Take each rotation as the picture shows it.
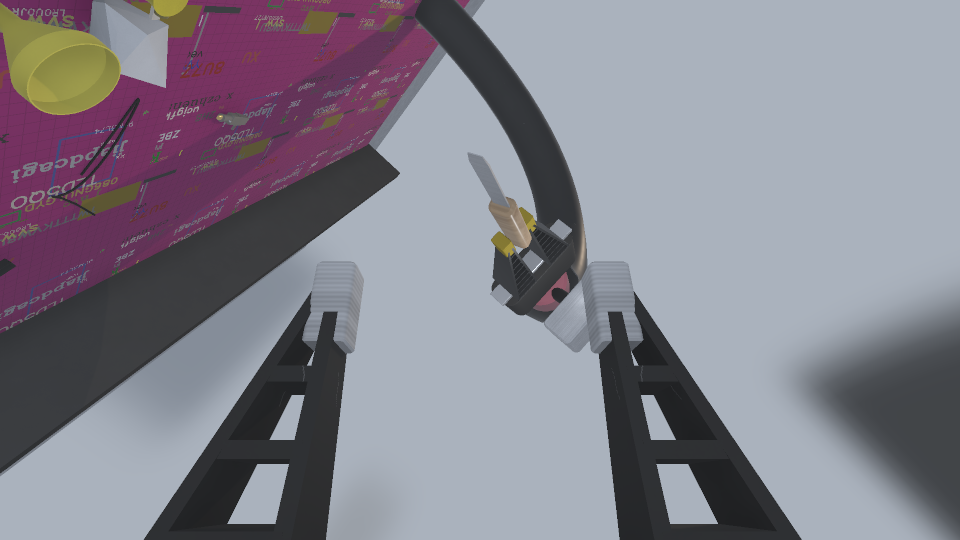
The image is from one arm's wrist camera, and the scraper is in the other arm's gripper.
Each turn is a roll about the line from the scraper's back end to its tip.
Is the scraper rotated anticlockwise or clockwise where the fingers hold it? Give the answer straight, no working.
Anticlockwise

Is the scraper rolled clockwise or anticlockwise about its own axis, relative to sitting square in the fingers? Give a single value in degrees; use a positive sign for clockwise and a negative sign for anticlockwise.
-20
